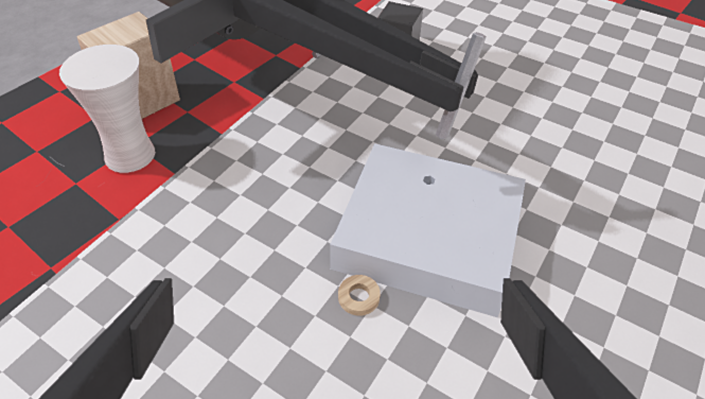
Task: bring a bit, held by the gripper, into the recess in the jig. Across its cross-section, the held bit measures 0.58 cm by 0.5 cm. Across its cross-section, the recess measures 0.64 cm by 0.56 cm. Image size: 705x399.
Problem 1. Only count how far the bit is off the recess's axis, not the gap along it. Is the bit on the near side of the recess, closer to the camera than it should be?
Yes

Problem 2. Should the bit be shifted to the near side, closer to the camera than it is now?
No

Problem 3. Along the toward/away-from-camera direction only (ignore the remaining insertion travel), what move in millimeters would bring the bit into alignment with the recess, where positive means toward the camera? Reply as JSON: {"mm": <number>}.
{"mm": -2.0}

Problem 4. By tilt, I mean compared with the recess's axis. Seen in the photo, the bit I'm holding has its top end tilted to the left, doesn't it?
No

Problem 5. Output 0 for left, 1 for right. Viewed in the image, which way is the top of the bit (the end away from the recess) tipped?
1

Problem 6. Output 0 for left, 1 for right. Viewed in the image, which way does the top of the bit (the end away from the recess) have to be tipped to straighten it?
0

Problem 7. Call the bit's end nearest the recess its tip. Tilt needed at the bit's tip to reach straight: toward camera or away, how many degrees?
Away, 18°

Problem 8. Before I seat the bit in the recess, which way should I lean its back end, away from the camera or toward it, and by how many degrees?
Toward the camera, by 18 degrees.

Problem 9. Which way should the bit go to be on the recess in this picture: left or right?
left
